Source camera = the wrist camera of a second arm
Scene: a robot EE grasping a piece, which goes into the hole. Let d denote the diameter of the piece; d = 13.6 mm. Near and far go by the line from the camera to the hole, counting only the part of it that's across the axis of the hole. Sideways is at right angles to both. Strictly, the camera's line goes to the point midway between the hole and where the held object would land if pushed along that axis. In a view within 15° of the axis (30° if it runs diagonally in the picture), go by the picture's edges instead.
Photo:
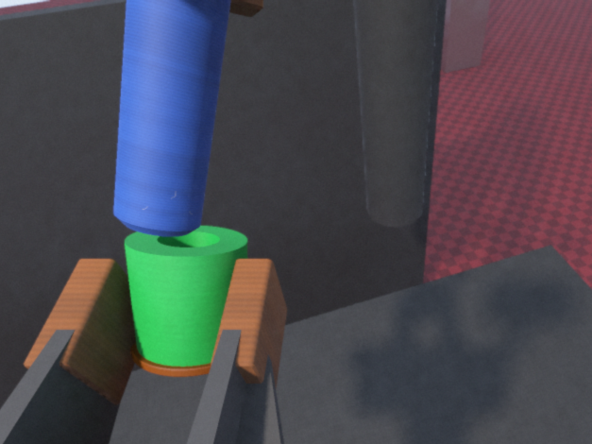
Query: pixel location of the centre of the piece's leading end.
(158,226)
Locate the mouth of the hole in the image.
(189,239)
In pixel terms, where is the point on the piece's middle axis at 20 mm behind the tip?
(170,107)
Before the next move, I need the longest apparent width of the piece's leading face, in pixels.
67
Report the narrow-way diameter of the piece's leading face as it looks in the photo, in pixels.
18
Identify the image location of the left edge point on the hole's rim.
(156,239)
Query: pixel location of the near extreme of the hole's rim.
(190,247)
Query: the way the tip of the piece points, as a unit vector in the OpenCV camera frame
[-0.26, 0.91, 0.33]
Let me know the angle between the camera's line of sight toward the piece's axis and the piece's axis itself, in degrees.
72.7
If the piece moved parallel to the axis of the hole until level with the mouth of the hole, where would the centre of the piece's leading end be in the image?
(163,284)
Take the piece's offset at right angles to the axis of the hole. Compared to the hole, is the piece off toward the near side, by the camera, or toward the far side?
Toward the near side, 30 mm.
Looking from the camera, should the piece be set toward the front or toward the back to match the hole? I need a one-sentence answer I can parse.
It should be set toward the back.
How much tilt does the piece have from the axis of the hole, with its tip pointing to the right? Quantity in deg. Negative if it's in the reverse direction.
-9.2
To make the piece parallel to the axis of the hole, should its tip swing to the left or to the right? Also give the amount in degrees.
9.2° right
